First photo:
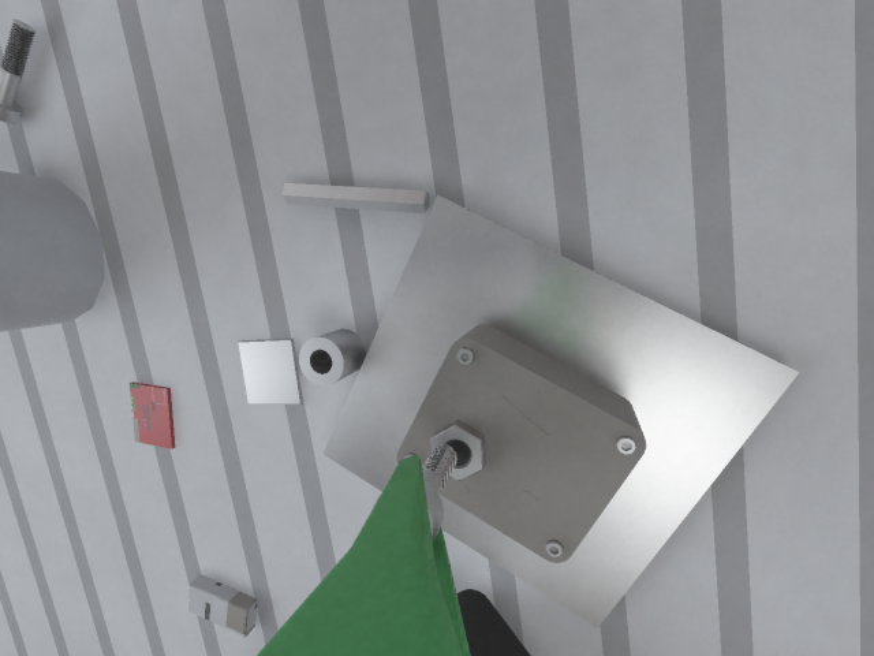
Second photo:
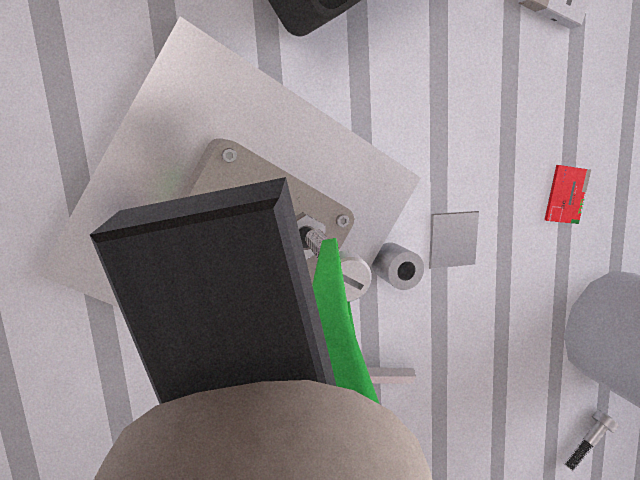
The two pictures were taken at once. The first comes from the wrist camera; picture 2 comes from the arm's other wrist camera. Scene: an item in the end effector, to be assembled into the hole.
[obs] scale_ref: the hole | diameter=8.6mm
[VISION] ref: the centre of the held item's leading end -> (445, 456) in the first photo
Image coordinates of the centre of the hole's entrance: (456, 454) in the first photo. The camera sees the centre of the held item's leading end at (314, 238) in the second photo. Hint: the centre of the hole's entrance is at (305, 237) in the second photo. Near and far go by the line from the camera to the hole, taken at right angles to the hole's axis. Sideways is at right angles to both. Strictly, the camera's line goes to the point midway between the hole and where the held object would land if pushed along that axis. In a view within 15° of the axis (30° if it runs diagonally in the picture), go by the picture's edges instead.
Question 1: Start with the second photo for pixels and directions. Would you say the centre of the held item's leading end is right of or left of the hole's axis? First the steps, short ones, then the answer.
Tip at (314, 238), hole at (305, 237)
Gap along the axis ≈ 2.0 mm
Pushed straight in, it lands at (313, 236)
Its miss has a component of 7.7 px right
Scale that way ≈ 2.45 px/mm
Offset = 7.7 / 2.45 = 3.1 mm
=> right
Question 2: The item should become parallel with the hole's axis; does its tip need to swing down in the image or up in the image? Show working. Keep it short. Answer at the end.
Tip at (314, 238)
30 mm back along its center line: (337, 265)
If it were straight, that would be at (341, 257)
The difference has a component of 7.9 px down in the image
At about 2.9 px/mm, that's 7.9 / 2.9 = 2.7 mm
Its back end leans asin(2.7 / 30) = 5° that way, so its tip points up in the image
=> down
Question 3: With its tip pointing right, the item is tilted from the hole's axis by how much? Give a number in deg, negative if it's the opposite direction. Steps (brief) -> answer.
Tip at (314, 238)
30 mm back along its center line: (337, 265)
If it were straight, that would be at (341, 257)
The difference has a component of 4.6 px left
At about 2.84 px/mm, that's 4.6 / 2.84 = 1.6 mm
Its back end leans asin(1.6 / 30) = 3° that way, so its tip points right
=> +3
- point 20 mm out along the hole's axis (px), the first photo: (439, 484)
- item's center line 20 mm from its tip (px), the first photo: (429, 481)
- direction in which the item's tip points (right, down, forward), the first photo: [0.25, -0.10, 0.96]
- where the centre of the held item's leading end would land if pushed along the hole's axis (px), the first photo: (446, 454)
